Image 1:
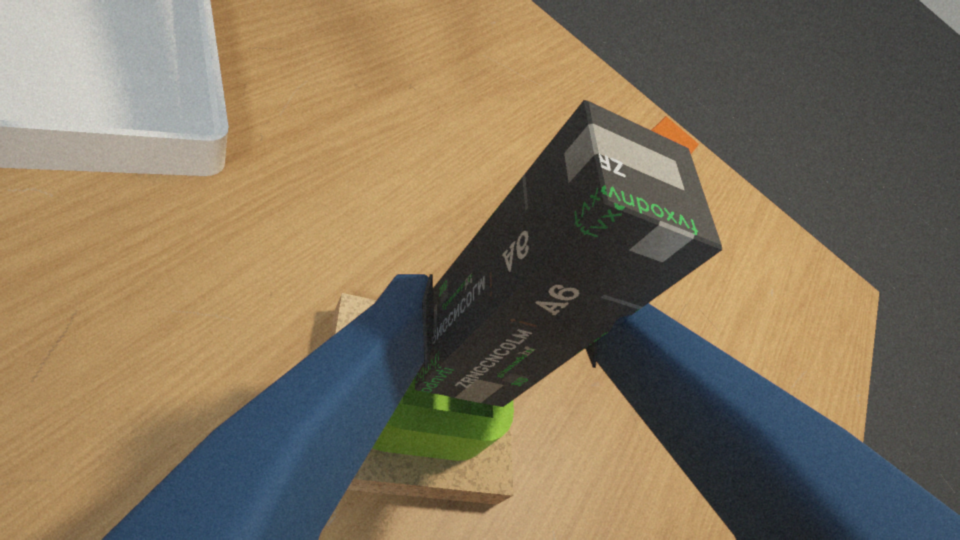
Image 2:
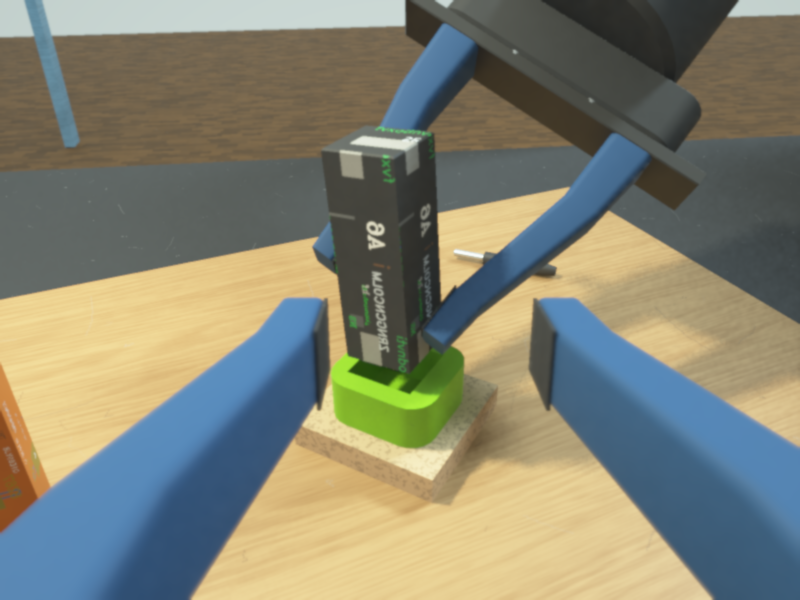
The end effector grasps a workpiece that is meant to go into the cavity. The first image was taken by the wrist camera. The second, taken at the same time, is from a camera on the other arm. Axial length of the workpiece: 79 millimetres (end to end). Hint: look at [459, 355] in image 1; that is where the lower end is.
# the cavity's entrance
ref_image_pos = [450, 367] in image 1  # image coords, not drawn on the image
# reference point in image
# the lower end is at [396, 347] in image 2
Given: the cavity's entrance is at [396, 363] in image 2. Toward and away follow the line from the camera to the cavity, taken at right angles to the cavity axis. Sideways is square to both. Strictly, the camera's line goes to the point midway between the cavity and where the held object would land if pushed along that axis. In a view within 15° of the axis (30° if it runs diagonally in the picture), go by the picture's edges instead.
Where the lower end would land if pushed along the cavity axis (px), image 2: [396, 363]
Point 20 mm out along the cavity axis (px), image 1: [477, 335]
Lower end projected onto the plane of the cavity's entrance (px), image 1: [450, 367]
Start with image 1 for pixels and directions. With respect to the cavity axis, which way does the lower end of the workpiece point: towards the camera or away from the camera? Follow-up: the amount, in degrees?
Towards, 2.4°
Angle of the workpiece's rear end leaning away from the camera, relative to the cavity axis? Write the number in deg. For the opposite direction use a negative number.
2.4
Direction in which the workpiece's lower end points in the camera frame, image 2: [0.07, 0.86, 0.50]
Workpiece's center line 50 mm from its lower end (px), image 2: [385, 224]
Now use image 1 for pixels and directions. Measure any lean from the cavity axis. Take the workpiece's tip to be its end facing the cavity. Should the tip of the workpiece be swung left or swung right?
It should be swung right.
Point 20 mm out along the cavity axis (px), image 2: [395, 319]
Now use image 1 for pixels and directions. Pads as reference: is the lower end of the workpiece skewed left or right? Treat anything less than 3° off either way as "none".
Left
